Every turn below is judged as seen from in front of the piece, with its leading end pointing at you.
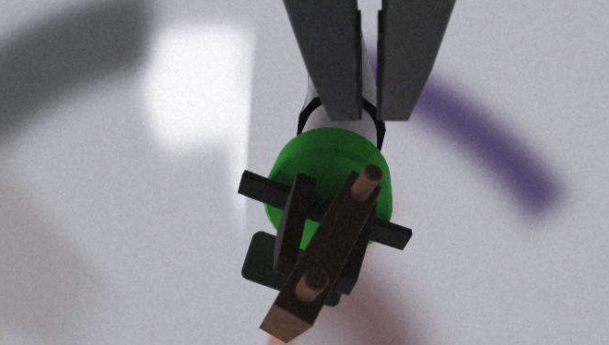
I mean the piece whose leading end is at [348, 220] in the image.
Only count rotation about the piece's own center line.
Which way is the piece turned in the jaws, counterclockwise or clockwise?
clockwise
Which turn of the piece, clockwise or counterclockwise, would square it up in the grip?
counterclockwise
